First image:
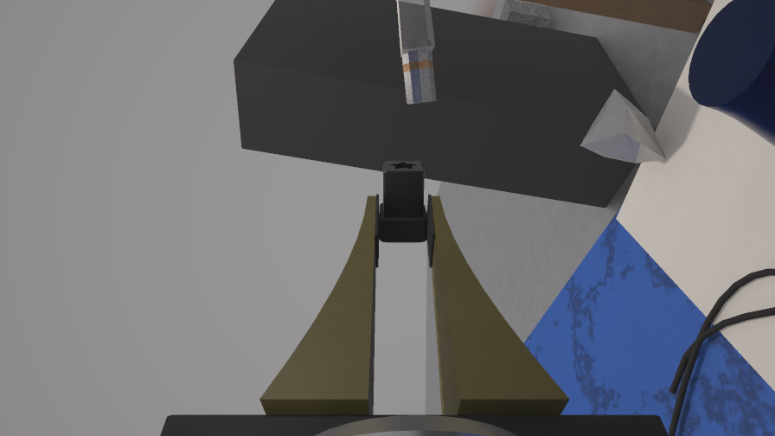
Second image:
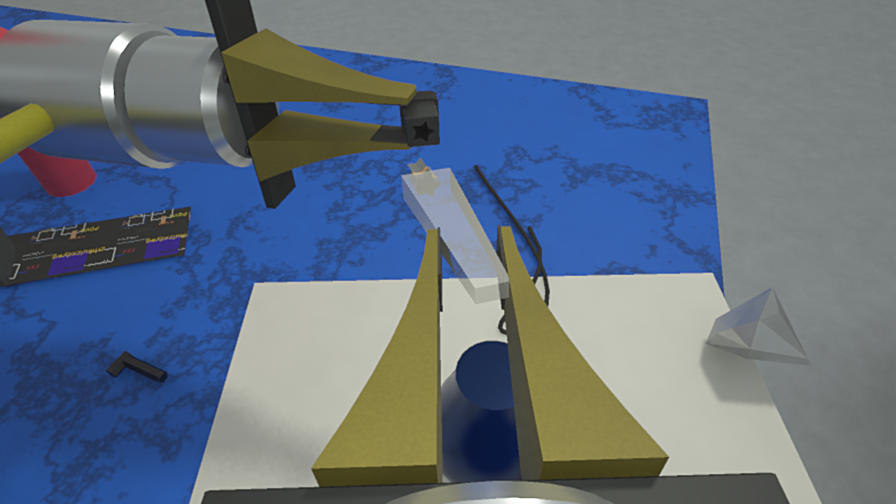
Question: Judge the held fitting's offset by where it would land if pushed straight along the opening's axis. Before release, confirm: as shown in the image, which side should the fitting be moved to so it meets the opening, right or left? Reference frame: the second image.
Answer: Right
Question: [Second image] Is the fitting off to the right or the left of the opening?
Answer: It's off to the left.
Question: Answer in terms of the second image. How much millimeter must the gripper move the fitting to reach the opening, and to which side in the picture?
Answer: 5 mm to the right
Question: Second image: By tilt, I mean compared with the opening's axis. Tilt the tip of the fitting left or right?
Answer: Right
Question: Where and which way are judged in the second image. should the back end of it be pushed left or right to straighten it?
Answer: left
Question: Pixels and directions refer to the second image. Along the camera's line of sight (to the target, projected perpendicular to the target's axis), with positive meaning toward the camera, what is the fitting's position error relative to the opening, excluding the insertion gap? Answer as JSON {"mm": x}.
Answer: {"mm": -5}
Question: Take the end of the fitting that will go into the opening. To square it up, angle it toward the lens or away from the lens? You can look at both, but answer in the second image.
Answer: Toward the lens
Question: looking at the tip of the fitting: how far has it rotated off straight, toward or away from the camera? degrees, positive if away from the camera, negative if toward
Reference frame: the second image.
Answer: +6°
